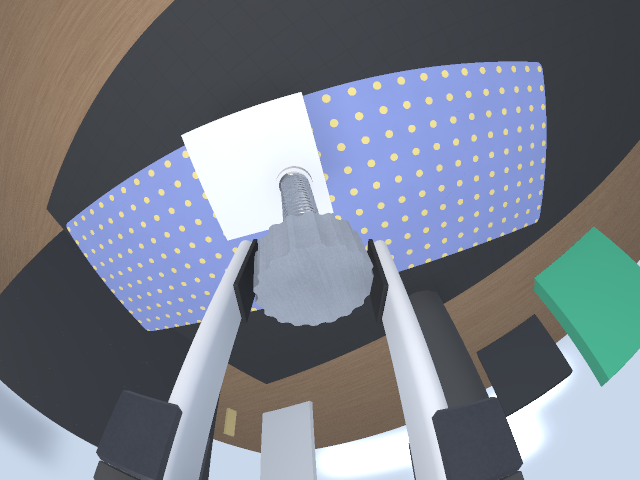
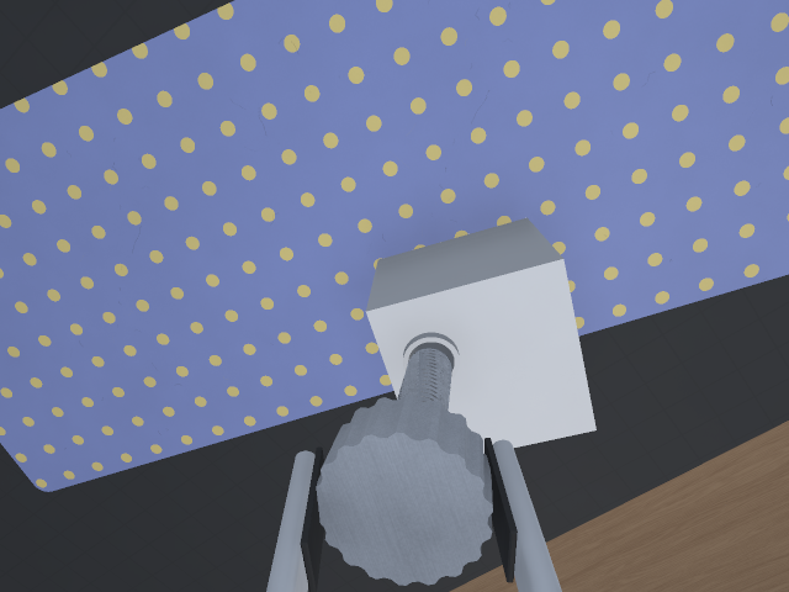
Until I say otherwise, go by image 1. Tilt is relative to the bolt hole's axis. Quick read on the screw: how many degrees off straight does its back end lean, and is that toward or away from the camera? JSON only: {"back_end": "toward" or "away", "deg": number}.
{"back_end": "away", "deg": 5}
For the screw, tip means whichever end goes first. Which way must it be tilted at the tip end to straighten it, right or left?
right
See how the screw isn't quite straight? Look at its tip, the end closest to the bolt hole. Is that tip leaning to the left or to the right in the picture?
Left
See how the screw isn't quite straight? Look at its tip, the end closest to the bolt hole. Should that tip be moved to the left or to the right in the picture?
Right
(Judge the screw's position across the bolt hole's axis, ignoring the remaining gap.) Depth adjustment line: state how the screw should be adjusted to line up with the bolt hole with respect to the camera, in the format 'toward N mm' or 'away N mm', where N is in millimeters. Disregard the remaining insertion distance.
away 1 mm
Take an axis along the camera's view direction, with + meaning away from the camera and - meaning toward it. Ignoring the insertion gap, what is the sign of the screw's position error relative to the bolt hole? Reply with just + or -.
-
